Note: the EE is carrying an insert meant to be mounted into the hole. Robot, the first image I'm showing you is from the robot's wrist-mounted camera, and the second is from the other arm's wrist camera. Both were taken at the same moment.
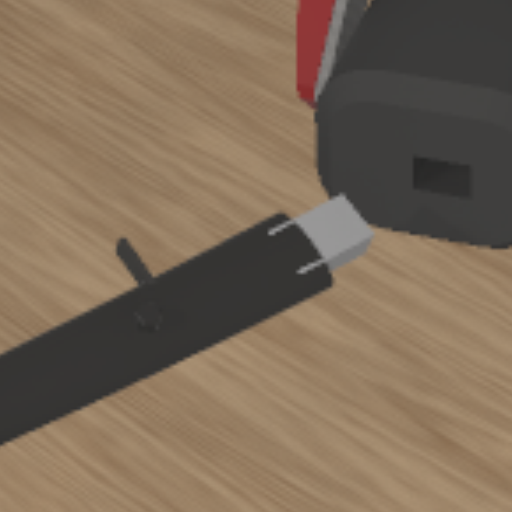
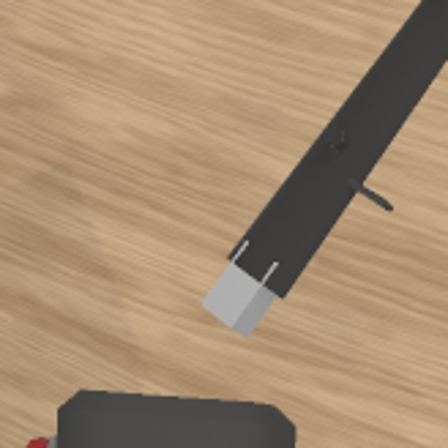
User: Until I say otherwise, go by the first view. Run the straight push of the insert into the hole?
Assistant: Not yet. Tilt the insert's tail end 32° right and 12° to the near side, pivoting on its tip. Twist it 22° counterclockwise, as seen from its tail end. Move the insert 6 mm right and 2 mm to the near side. Then push it straight in.

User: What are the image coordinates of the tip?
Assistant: [354, 223]

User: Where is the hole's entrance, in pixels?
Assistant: [441, 177]

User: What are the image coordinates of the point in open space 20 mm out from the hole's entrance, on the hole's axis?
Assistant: [383, 307]

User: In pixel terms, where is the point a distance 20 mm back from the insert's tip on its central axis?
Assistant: [185, 310]

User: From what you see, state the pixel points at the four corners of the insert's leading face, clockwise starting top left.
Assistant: [342, 193], [375, 234], [366, 252], [334, 212]

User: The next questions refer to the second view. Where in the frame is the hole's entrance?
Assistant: [167, 398]

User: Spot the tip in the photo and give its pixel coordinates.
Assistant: [223, 321]

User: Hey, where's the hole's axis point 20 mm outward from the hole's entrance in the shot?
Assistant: [176, 226]

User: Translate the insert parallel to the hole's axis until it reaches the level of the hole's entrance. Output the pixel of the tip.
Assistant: [220, 401]

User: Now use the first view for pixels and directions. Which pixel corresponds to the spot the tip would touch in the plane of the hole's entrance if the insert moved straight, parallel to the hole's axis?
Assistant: [382, 166]
